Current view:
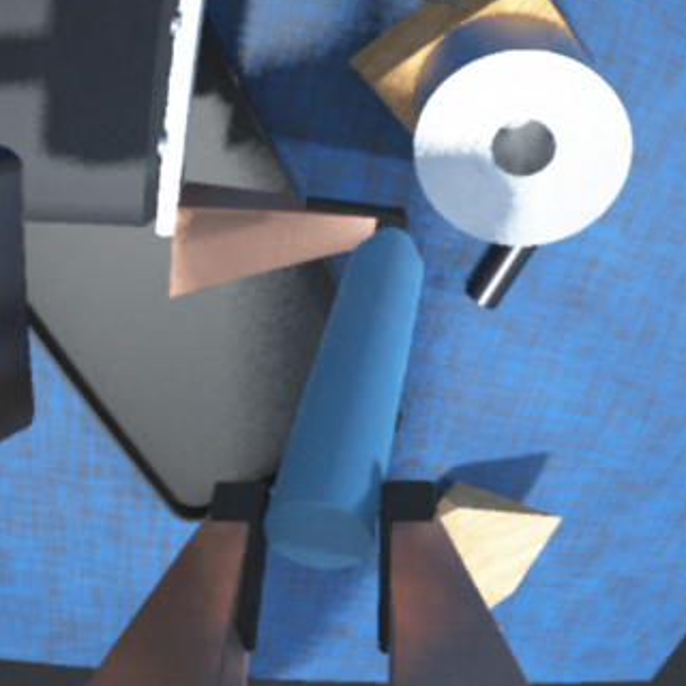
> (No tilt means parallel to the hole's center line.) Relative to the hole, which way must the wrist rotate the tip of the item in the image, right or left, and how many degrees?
Left, 7 degrees

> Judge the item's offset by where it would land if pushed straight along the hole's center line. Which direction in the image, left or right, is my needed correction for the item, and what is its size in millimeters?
Right, 41 mm

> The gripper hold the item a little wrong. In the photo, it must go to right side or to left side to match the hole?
Right side

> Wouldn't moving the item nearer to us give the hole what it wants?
Yes
